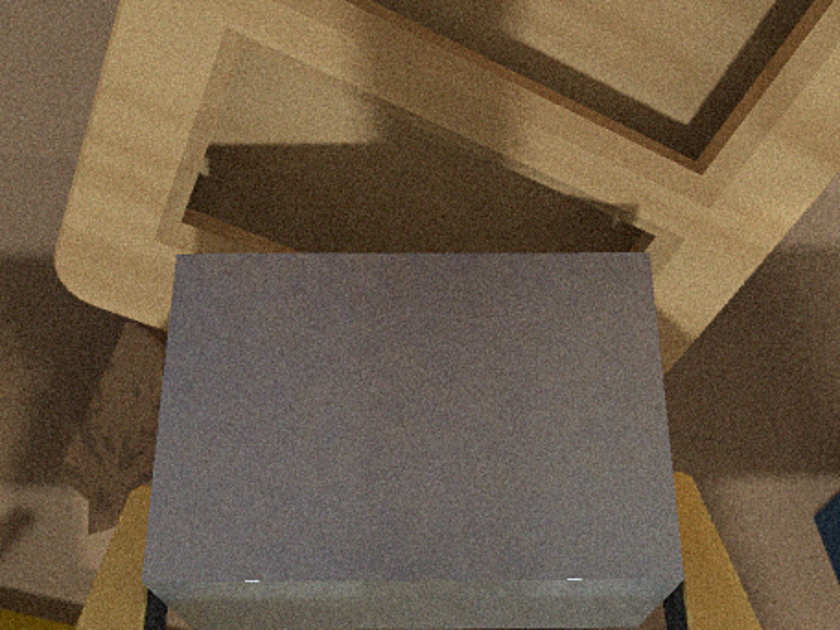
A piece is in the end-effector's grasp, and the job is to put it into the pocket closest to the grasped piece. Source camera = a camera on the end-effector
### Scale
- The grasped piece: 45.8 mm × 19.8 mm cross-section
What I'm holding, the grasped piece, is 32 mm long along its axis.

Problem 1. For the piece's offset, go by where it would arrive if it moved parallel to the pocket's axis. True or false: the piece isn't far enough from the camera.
False

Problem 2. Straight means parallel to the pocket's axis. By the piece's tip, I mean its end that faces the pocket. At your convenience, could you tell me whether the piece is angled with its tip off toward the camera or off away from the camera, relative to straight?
Toward

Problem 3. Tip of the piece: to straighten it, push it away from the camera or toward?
Away

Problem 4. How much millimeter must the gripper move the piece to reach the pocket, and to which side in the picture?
0.8 mm to the right

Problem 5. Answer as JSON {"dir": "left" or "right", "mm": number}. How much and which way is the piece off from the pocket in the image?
{"dir": "left", "mm": 0.8}

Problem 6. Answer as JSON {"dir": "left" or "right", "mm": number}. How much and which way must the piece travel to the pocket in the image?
{"dir": "right", "mm": 0.8}

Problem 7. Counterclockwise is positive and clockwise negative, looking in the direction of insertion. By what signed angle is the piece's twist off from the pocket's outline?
+26°

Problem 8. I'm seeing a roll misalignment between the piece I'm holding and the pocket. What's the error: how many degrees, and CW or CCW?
26° CCW
